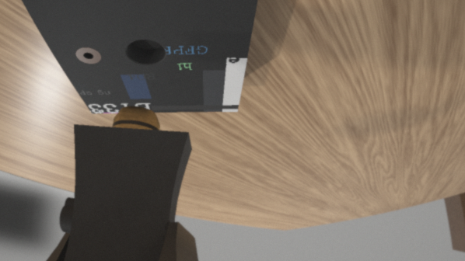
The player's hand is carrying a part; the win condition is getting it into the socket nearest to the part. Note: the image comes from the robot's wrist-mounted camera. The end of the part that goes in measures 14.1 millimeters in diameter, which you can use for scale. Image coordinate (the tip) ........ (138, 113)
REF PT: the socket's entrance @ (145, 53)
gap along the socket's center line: 28 mm
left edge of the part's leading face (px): (120, 110)
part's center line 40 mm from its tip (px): (122, 250)

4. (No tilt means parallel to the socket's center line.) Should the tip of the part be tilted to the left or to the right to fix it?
The tip should be tilted to the left.

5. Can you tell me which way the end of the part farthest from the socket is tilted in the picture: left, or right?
Left

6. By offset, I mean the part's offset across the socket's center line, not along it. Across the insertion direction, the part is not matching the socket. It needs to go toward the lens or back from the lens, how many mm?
Back from the lens, 7 mm.

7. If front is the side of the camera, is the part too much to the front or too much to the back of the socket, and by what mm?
Too much to the front, 7 mm.

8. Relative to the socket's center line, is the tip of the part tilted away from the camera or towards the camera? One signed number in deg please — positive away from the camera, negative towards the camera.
-5
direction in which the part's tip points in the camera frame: [0.03, -0.92, 0.39]
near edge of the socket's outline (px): (147, 40)
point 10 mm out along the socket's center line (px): (142, 75)
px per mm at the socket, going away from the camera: 1.7
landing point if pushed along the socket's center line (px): (147, 41)
